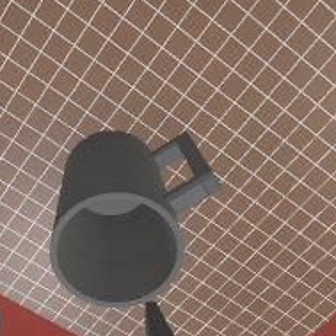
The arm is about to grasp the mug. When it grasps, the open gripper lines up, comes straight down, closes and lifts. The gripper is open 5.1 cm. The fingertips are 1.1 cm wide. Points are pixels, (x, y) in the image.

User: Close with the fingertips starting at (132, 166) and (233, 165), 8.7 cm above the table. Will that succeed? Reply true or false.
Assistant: false
